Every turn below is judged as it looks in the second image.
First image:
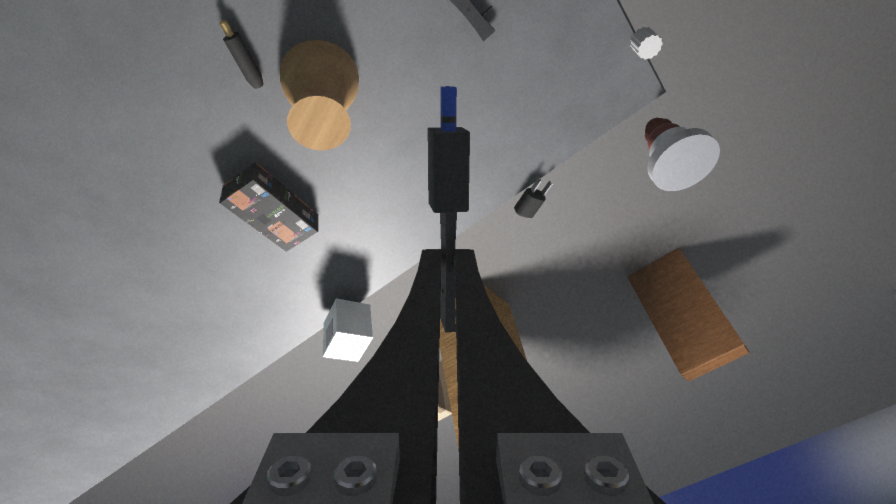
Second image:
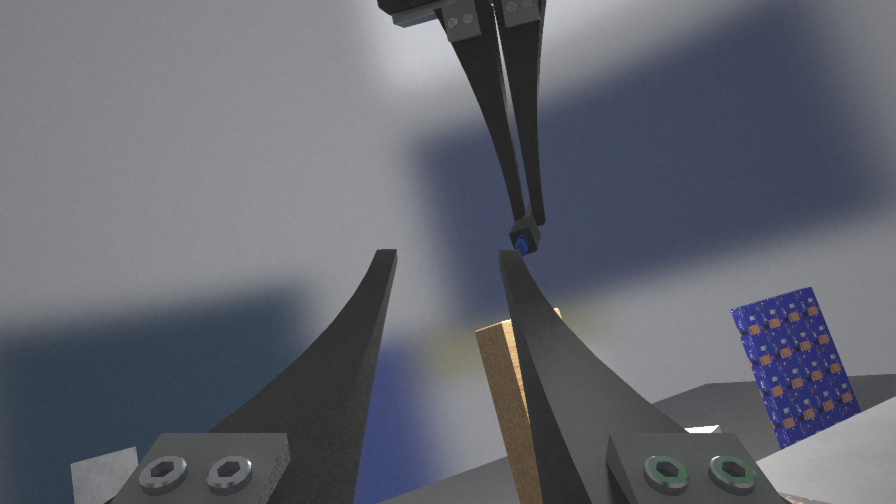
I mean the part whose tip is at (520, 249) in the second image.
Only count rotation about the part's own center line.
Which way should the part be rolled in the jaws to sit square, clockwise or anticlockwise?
clockwise
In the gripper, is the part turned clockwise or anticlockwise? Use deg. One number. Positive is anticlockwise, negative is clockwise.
10
